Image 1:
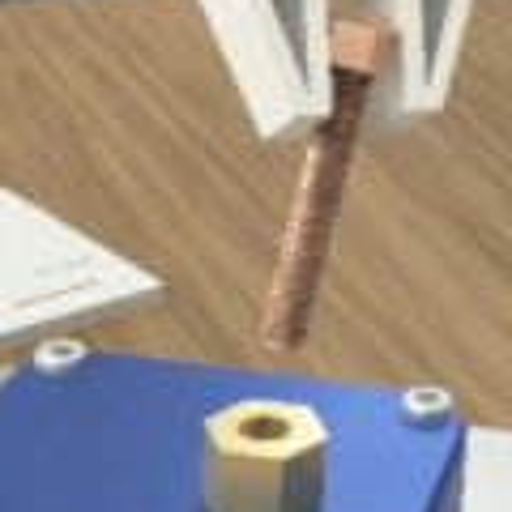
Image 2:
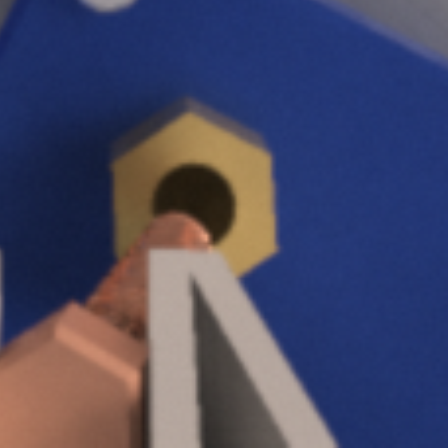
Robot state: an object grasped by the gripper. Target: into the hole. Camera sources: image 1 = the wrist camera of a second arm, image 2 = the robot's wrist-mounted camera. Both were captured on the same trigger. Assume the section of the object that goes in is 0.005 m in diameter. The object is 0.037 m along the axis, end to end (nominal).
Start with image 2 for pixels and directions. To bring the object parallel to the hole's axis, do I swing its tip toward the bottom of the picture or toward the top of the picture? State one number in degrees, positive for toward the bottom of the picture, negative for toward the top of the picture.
0
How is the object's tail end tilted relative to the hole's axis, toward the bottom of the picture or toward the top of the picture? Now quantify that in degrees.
0 deg
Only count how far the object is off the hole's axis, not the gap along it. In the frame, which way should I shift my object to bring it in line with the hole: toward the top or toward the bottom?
top
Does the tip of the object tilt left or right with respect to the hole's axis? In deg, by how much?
11 deg right
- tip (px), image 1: (283, 342)
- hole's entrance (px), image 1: (265, 428)
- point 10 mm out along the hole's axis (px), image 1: (269, 344)
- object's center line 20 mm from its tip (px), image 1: (325, 170)
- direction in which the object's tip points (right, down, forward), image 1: [-0.26, 0.94, 0.23]
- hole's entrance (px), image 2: (194, 206)
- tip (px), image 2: (175, 250)
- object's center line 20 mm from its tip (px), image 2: (122, 329)
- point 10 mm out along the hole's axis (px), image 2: (200, 236)
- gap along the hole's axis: 10 mm
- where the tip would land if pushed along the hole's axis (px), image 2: (170, 221)
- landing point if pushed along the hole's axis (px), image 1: (279, 422)
